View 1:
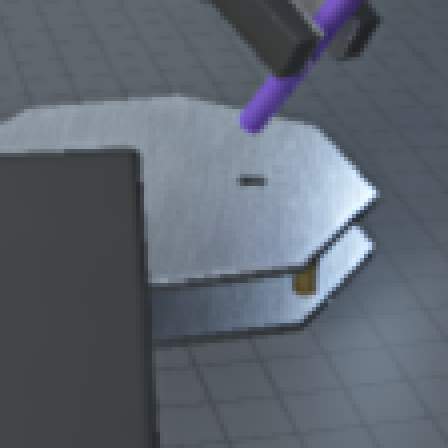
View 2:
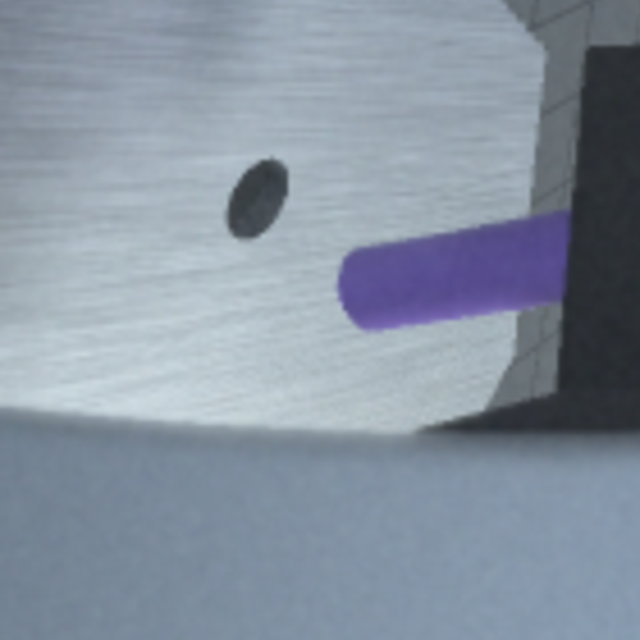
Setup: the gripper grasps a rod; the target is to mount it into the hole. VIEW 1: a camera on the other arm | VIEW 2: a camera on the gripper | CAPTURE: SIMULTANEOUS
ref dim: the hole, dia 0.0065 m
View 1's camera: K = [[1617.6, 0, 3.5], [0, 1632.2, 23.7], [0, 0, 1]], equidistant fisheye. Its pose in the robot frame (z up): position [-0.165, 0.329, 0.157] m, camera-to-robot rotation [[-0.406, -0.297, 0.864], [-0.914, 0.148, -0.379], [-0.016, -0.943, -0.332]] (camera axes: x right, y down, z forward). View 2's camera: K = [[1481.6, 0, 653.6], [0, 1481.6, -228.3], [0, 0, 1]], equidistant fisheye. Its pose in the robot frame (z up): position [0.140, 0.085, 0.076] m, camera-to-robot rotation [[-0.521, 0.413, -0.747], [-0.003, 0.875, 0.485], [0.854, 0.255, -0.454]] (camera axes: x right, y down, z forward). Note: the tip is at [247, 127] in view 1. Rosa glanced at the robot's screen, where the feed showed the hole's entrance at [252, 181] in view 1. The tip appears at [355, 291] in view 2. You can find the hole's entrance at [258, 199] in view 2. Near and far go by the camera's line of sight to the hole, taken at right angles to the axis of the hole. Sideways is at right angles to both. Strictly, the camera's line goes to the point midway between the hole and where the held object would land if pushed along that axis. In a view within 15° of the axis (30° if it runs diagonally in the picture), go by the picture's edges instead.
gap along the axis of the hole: 11.1 mm
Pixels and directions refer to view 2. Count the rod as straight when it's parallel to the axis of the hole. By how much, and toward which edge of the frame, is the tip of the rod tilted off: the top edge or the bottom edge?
30.2° toward the bottom edge
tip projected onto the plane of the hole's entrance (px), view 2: [235, 222]
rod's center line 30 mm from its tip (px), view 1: [332, 16]
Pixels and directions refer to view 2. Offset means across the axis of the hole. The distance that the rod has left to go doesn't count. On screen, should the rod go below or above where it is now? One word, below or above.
above
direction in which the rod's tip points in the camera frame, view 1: [-0.52, 0.76, 0.39]
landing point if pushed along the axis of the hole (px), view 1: [245, 177]
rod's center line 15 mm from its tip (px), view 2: [547, 258]
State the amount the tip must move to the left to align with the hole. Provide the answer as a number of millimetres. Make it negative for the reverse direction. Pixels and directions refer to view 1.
-1.6
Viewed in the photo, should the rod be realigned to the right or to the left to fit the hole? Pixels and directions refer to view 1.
Right
